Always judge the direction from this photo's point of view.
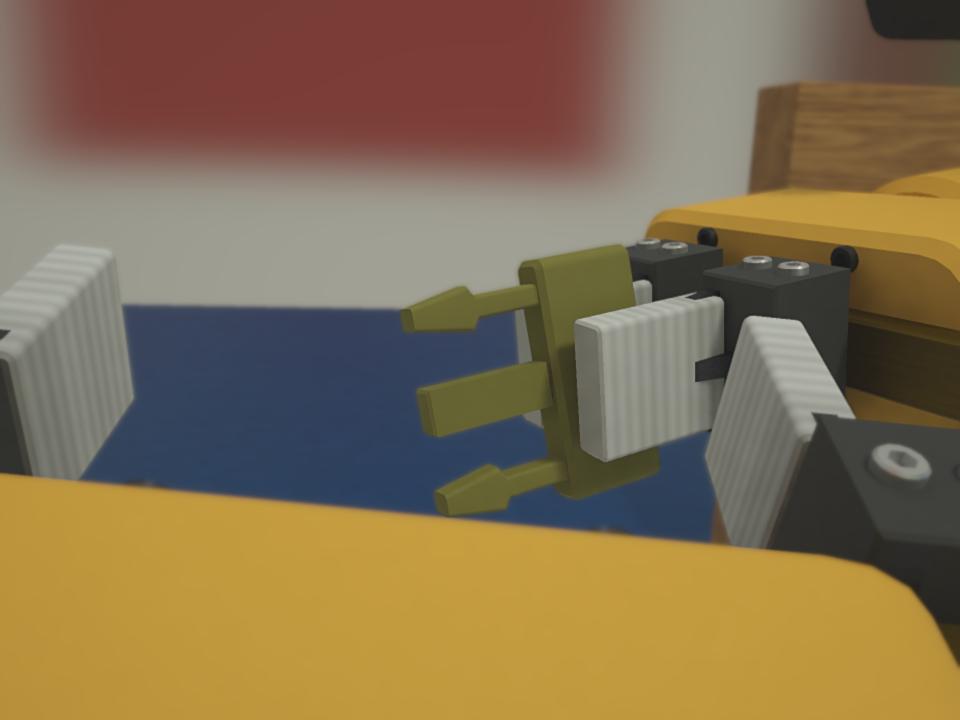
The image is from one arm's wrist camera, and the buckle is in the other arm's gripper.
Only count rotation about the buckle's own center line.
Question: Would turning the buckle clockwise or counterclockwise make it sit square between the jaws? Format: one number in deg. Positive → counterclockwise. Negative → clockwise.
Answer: -11

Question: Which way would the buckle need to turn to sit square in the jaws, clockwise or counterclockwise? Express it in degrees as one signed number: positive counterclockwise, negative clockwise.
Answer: -11
